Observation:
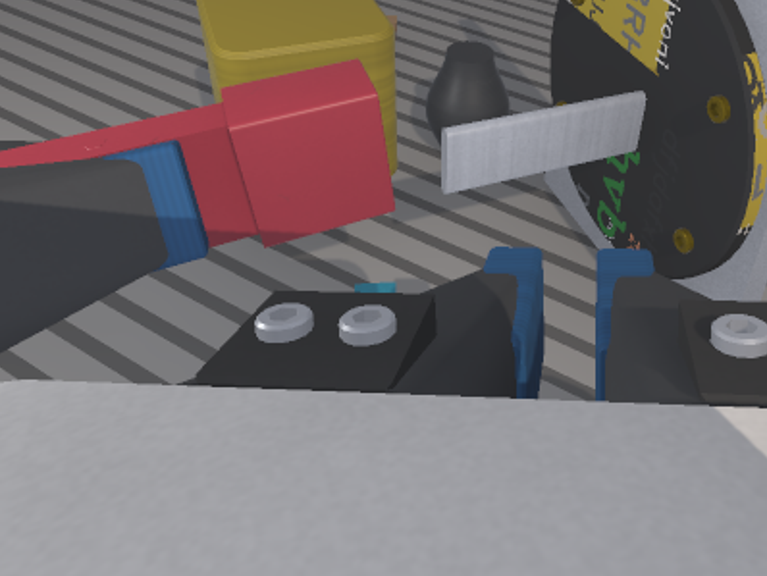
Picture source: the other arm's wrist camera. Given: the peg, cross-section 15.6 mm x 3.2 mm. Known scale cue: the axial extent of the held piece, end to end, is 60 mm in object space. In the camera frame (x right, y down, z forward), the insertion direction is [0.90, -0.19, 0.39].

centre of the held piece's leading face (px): (377, 136)
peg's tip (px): (444, 162)
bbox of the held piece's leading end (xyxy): [358, 56, 396, 213]
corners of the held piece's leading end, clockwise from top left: (358, 56), (378, 93), (396, 213), (377, 171)
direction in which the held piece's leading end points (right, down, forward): [0.92, -0.25, 0.31]
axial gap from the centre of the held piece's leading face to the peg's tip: 13 mm
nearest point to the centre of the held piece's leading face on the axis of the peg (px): (380, 175)
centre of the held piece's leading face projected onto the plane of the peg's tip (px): (443, 123)
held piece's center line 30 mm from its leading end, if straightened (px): (206, 168)
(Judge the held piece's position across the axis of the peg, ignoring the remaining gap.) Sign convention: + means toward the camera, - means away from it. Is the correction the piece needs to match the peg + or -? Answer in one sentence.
The correction is -.
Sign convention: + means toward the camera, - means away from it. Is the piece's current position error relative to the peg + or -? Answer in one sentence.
The error is +.
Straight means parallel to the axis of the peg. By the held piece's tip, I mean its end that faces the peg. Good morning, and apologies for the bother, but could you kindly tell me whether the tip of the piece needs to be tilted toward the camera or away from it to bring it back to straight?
Away
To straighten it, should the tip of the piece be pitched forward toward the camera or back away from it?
The tip should be pitched back away from the camera.
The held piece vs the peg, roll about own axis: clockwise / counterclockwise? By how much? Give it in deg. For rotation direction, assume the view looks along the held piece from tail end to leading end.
counterclockwise, 1.3 degrees
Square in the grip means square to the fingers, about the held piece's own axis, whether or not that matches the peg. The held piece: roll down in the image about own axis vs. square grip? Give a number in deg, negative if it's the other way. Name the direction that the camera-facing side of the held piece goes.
+26.1
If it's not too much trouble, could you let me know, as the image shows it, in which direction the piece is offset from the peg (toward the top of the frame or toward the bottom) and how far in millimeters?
Toward the top of the frame, 7 mm
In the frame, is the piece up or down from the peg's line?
It's up from the line in the frame.
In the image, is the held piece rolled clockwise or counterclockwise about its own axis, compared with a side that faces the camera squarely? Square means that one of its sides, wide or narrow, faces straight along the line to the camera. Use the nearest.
clockwise
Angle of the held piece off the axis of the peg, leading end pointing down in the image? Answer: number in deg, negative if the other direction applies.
-3.3
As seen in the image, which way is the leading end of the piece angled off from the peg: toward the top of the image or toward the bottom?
top
